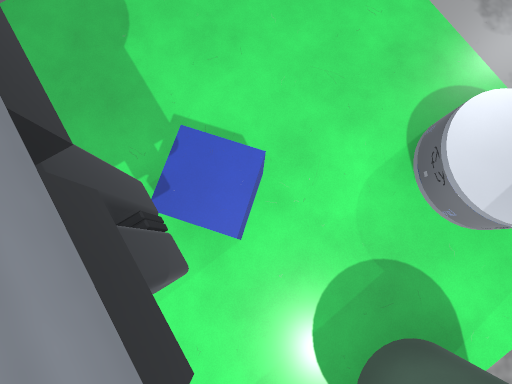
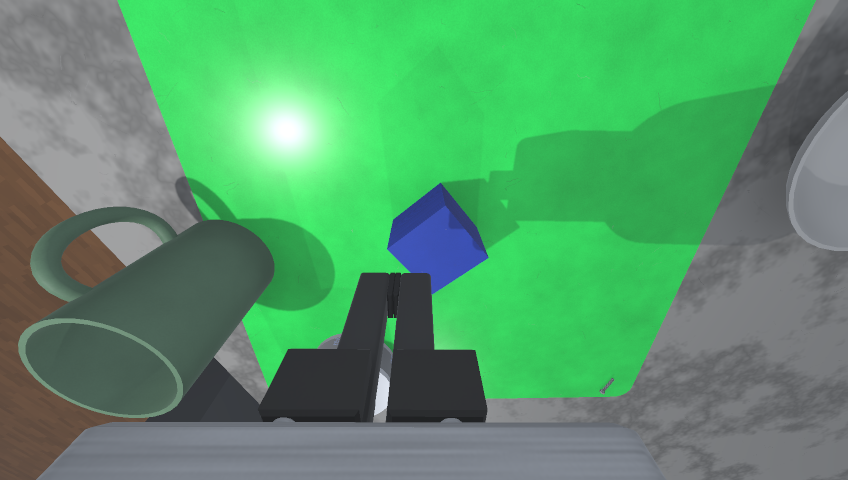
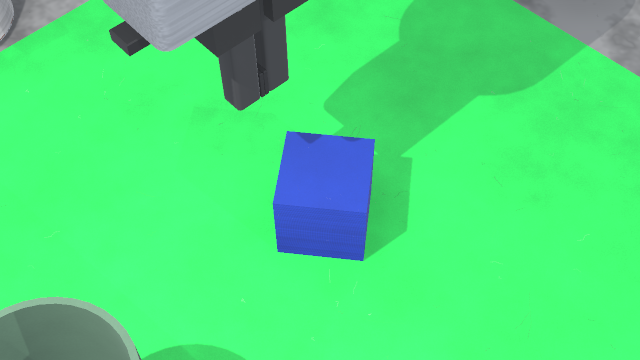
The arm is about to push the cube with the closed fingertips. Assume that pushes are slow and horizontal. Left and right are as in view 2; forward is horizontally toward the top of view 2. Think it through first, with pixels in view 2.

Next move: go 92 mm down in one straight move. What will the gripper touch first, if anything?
Path of the gripper's tip: [395, 283] to [405, 207]
Height above the table: 112 mm to 20 mm
After 64 mm, a finger hits the cube at [409, 232].
Answer: The cube
